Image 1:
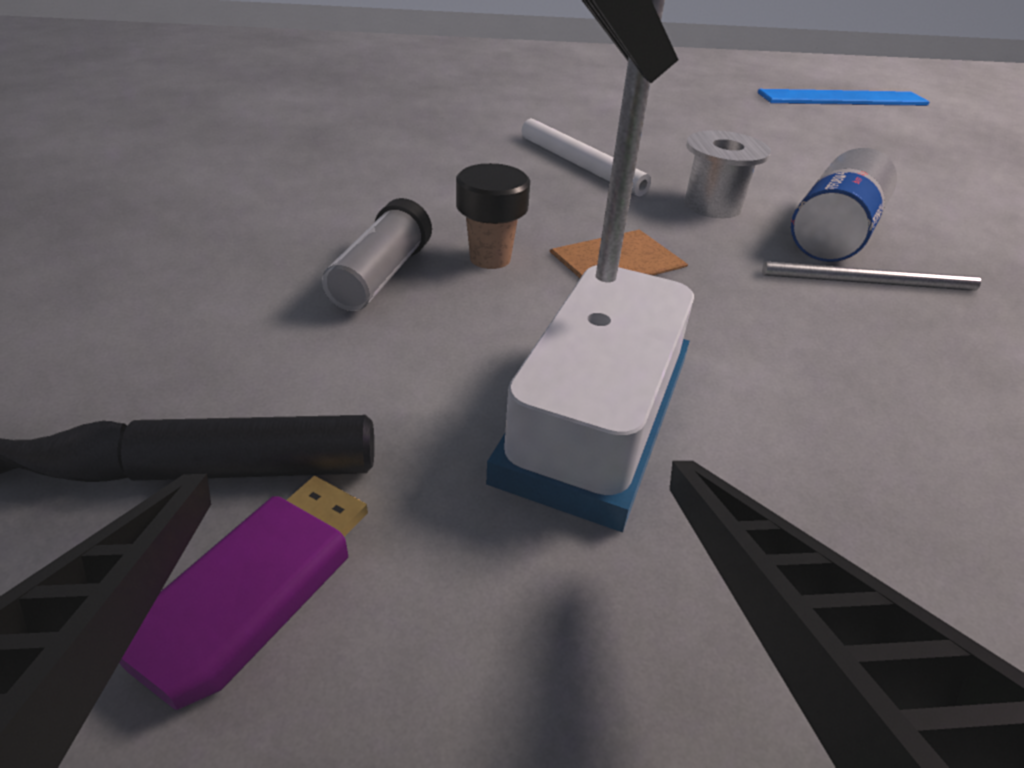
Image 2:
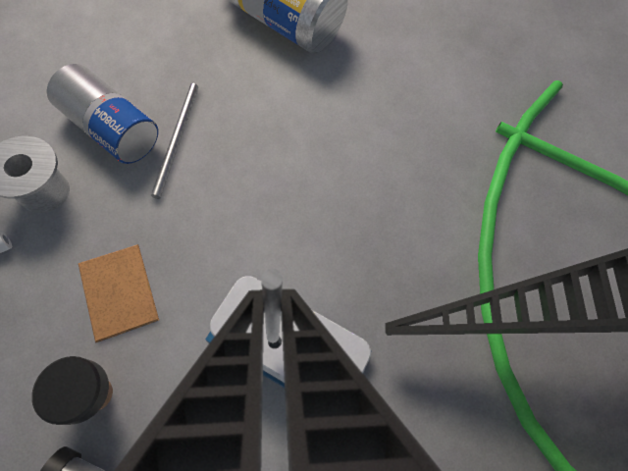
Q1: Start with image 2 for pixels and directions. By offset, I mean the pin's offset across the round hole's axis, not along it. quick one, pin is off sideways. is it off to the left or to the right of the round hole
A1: to the left
